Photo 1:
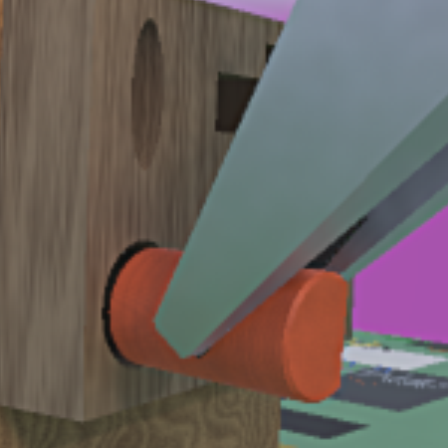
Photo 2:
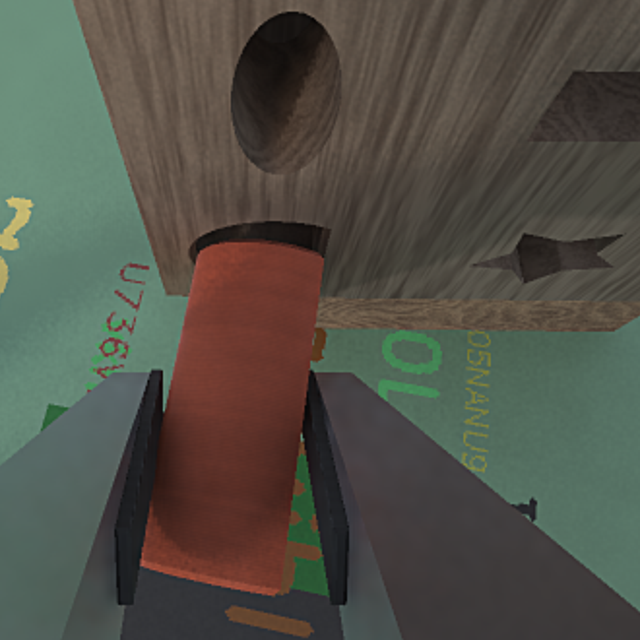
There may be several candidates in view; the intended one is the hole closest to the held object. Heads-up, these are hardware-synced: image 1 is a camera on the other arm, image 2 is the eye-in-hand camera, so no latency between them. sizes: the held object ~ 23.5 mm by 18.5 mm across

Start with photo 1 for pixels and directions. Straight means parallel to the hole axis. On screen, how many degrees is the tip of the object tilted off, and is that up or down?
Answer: 2.8°, up
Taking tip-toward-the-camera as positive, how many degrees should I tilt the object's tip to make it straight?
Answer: 8.8 degrees
